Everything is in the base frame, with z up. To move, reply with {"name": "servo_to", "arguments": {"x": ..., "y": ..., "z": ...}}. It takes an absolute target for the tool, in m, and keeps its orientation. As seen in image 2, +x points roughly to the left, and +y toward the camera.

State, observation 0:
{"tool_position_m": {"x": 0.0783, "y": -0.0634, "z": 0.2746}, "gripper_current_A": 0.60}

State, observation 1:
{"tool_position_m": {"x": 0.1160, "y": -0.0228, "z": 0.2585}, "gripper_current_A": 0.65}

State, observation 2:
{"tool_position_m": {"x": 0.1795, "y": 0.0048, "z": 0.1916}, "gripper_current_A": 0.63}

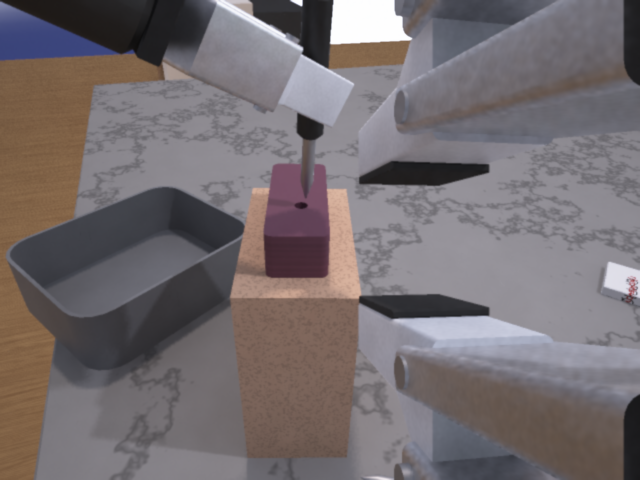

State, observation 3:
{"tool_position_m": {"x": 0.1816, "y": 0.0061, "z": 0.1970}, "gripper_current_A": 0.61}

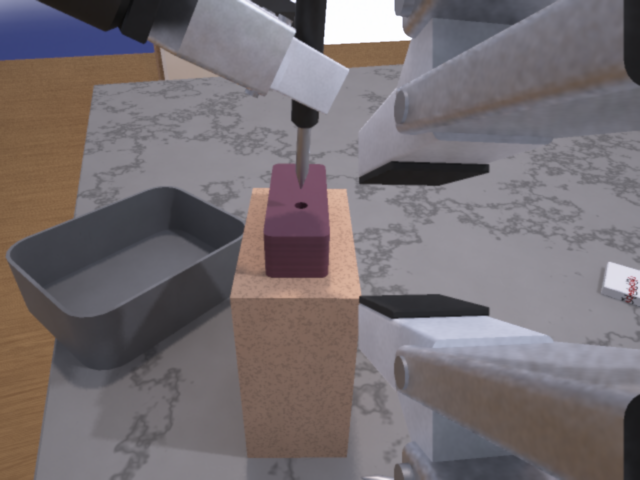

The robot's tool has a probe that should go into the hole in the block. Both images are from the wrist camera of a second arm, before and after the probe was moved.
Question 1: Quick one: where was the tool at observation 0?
{"x": 0.0783, "y": -0.0634, "z": 0.2746}

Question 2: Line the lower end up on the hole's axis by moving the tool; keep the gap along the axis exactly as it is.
{"name": "servo_to", "arguments": {"x": 0.1817, "y": 0.0045, "z": 0.1970}}
